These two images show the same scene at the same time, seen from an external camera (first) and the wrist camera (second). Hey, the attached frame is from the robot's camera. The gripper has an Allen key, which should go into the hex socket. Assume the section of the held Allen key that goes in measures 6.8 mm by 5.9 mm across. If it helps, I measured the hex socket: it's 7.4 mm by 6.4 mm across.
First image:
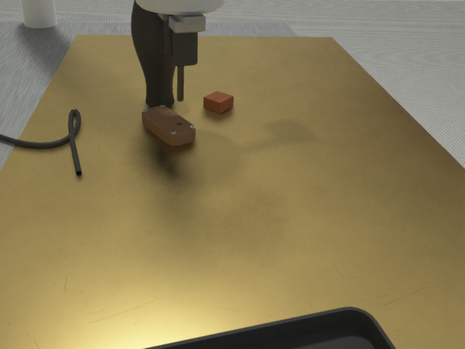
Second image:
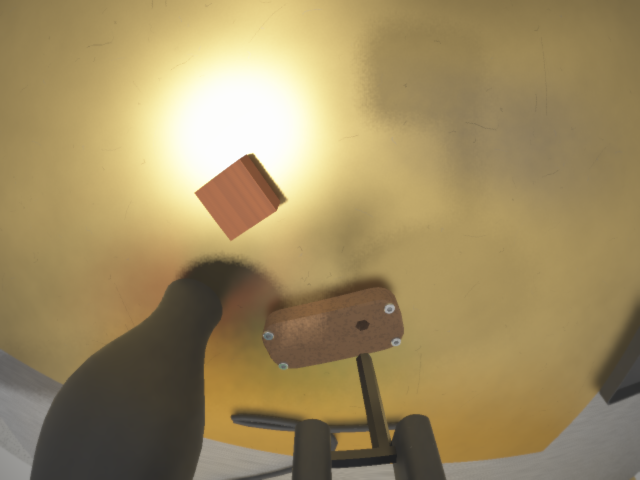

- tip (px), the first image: (180,100)
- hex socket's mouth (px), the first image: (179,124)
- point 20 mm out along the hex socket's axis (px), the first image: (179,106)
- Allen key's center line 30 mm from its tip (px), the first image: (180,72)
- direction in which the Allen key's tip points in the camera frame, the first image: [-0.07, 0.83, 0.55]
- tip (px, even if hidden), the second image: (363,357)
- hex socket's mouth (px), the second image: (362,325)
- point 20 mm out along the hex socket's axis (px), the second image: (367,352)
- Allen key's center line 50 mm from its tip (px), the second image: (384,457)
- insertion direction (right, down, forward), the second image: [0.00, -0.39, 0.92]
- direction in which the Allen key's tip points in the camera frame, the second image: [-0.04, -0.38, 0.93]
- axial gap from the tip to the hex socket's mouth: 25.3 mm
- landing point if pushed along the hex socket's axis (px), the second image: (357,322)
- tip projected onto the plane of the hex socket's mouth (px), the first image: (180,122)
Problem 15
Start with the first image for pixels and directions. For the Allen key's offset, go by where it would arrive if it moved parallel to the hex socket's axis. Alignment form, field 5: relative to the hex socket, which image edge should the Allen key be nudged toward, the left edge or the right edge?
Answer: Left edge
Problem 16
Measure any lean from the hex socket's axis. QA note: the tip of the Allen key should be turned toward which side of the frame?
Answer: Right
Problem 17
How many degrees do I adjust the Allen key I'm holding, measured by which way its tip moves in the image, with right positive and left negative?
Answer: 2°
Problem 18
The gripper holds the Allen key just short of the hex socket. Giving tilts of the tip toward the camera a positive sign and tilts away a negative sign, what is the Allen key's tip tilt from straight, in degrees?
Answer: -2°
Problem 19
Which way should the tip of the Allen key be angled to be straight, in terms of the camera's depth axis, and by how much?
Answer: Toward the camera, 2°
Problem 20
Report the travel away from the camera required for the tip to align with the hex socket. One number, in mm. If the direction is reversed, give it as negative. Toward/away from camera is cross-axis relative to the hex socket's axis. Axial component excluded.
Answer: -2.9
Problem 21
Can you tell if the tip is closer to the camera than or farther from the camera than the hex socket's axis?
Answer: farther
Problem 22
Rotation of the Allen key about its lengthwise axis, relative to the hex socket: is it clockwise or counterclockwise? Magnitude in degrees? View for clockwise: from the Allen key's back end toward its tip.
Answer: clockwise, 16°
